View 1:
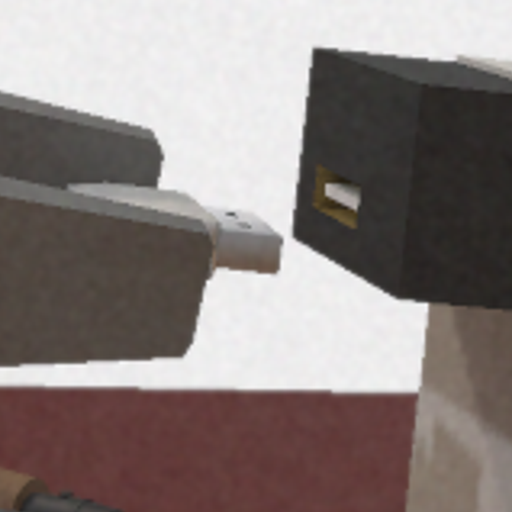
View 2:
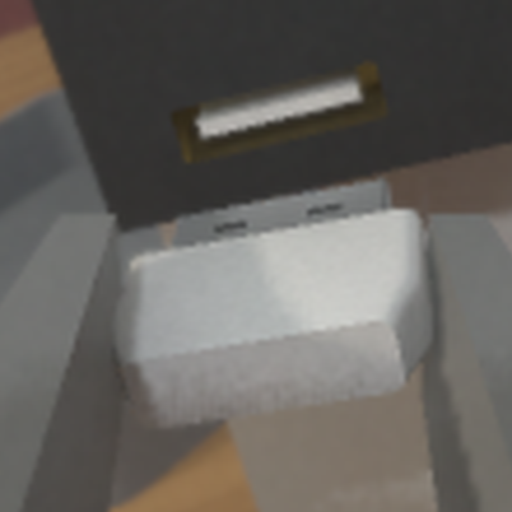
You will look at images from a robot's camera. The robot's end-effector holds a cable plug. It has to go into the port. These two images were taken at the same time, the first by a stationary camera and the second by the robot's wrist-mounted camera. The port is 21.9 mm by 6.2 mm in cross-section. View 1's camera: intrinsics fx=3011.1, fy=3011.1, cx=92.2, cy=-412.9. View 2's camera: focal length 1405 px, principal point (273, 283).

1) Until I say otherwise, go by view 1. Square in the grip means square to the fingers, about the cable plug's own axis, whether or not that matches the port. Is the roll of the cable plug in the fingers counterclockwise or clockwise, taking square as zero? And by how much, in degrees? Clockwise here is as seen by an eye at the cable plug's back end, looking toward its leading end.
counterclockwise, 14°
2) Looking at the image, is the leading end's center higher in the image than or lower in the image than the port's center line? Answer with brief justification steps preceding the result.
Leading end at (266, 242), port at (336, 196)
Gap along the axis ≈ 9.4 mm
Pushed straight in, it lands at (328, 248)
Its miss has a component of 52.8 px down in the image
Scale that way ≈ 7.06 px/mm
Offset = 52.8 / 7.06 = 7.5 mm
Final answer: lower
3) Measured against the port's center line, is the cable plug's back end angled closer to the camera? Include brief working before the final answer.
Leading end at (266, 242)
10 mm back along its center line: (198, 234)
If it were straight, that would be at (199, 236)
The difference has a component of 0.9 px farther from the camera
At about 1.75 px/mm, that's 0.9 / 1.75 = 0.5 mm
Its back end leans asin(0.5 / 10) = 3° that way, so its leading end points closer to the camera
Final answer: no
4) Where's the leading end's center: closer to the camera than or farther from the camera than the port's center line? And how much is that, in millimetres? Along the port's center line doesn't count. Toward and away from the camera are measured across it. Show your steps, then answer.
View 1: leading end at (266, 242), port at (336, 196)
View 2: leading end at (287, 221), port at (278, 114)
Let g be the gap along the axis, d the offset away from view 1's camera, and s the offset downward in view 1
s ≈ 7.5 mm
In view 1 it looks 9.5 mm out along the axis: 0.96 g + 0.29 d = 9.5
In view 2 it looks 1.6 mm across the axis (right is positive): -0.9 d + 0.44 s = 1.6
Solving: g = 9.3 mm, d = 1.9 mm
Final answer: farther, 1.9 mm
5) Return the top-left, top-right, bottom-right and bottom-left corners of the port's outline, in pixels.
(317, 164), (360, 185), (355, 229), (312, 206)
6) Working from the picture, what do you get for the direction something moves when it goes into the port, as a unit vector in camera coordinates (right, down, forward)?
[0.97, 0.13, 0.19]
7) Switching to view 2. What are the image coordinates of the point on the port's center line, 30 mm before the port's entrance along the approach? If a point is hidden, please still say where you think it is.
(269, 251)
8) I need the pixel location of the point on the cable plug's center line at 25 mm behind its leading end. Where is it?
(265, 356)
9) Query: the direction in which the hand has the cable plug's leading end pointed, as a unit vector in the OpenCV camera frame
[0.08, -0.49, 0.87]
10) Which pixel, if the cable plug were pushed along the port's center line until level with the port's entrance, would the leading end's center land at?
(289, 181)
